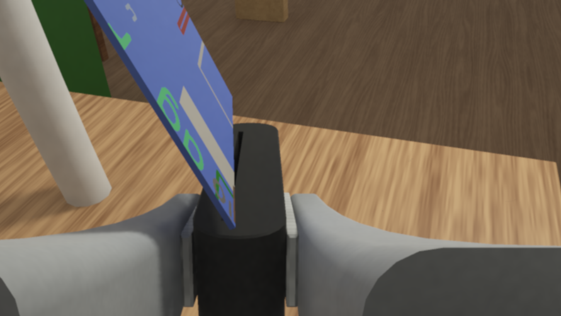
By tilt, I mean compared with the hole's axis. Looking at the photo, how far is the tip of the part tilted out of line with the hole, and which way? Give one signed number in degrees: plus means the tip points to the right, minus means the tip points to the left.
26°
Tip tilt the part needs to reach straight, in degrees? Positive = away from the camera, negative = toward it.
-9°
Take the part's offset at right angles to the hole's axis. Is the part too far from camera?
No
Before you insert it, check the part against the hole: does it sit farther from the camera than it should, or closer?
Closer
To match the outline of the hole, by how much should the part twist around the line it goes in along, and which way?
Clockwise, 2°.
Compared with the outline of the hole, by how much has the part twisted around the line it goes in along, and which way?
Anticlockwise, 2°.
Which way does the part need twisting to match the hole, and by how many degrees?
Clockwise, 2°
